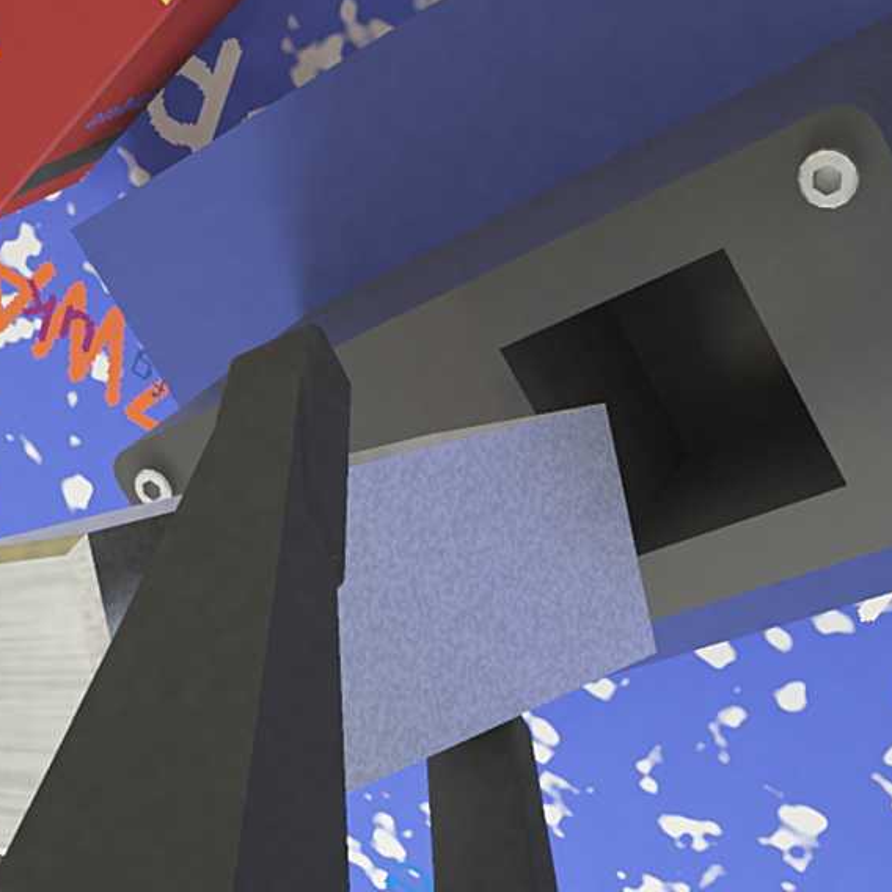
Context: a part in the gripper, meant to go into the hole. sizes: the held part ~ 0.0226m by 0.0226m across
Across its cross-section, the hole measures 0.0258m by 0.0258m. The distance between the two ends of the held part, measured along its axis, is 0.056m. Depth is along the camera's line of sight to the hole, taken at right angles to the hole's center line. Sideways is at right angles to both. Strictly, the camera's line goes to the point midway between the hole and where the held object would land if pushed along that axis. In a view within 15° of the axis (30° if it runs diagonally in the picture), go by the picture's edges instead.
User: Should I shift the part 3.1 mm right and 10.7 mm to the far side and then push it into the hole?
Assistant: Not yet. That move goes the wrong way. Tilt the part's tail end 23.1° right, pivoting on its tip. Twist it 8.4° counterclockwise, as seen from its tail end. Shift the part 3.1 mm right and 10.7 mm to the near side. Then slide it straight in.
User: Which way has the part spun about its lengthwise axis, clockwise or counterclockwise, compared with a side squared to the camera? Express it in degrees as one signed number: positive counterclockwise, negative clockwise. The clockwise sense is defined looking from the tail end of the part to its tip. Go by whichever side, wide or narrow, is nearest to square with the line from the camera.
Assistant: -9.4
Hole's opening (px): (668, 415)
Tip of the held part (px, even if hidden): (544, 535)
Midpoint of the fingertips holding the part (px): (389, 559)
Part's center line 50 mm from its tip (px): (91, 687)
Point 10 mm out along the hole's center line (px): (638, 458)
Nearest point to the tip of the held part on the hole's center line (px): (627, 475)
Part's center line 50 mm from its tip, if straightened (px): (292, 883)
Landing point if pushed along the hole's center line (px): (589, 473)
